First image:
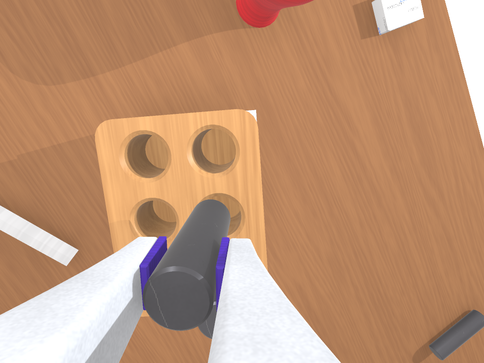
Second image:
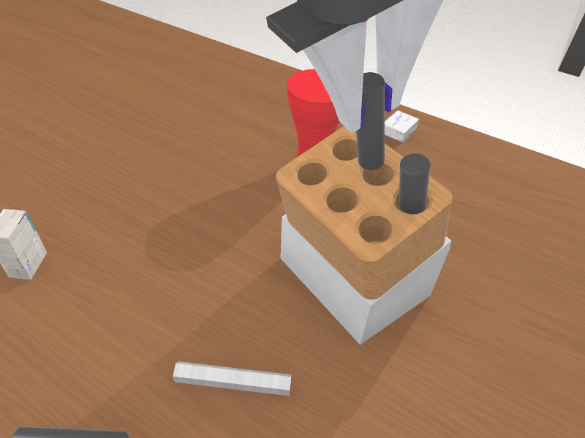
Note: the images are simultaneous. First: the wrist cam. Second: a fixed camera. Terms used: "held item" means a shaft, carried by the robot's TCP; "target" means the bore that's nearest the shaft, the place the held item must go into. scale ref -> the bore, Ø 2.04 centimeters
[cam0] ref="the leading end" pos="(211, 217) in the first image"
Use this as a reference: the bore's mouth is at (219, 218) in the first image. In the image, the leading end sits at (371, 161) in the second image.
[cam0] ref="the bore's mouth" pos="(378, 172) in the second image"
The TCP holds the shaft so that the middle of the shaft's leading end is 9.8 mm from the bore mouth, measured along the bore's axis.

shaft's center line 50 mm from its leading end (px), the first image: (188, 272)
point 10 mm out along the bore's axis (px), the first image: (217, 225)
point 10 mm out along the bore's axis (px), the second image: (377, 161)
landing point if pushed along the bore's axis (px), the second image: (371, 171)
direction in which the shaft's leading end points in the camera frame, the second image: [0.15, 0.58, 0.80]

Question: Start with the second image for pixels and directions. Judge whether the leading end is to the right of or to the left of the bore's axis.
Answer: left

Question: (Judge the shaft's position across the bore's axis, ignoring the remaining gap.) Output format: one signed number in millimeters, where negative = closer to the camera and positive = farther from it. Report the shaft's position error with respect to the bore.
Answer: 1

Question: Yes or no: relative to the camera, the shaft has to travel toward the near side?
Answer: Yes
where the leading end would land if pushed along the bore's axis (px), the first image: (213, 211)
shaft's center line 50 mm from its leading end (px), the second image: (369, 101)

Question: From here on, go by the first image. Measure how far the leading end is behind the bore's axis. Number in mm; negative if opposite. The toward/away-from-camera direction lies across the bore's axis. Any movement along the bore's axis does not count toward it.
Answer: -2

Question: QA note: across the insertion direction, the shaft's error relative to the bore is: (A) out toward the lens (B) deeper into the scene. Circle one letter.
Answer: A

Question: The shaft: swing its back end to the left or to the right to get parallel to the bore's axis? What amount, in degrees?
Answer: 0.0 degrees
